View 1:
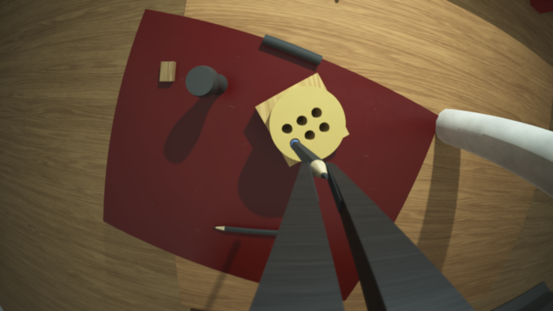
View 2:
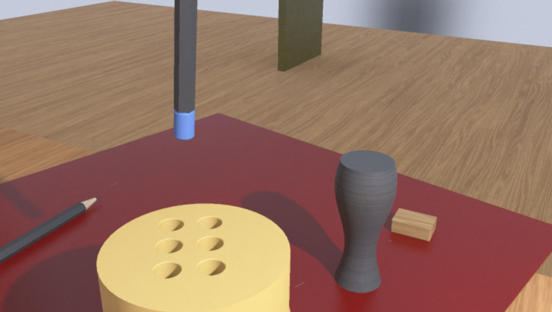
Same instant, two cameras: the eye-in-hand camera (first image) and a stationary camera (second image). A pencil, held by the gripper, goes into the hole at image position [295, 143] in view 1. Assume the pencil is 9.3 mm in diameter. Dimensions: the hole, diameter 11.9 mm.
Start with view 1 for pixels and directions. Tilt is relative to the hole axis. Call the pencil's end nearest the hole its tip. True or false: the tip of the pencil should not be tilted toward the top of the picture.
False
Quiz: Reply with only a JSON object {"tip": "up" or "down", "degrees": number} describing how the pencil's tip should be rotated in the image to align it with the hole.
{"tip": "up", "degrees": 5.4}
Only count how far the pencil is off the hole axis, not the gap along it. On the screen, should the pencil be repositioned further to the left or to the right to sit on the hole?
It should be repositioned further to the right.
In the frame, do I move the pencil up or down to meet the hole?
down
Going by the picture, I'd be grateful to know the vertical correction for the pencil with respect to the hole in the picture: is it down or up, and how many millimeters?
Down, 7.9 mm
